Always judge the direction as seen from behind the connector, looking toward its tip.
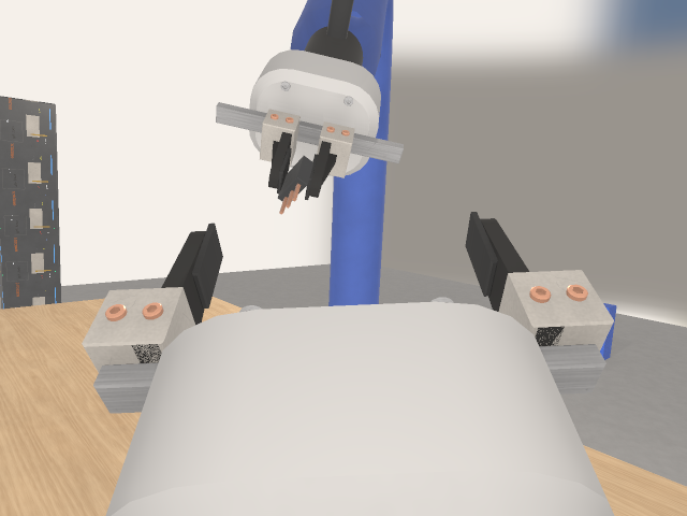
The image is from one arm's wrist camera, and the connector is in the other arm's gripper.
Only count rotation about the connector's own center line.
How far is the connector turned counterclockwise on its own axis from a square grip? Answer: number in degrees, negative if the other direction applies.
28.4
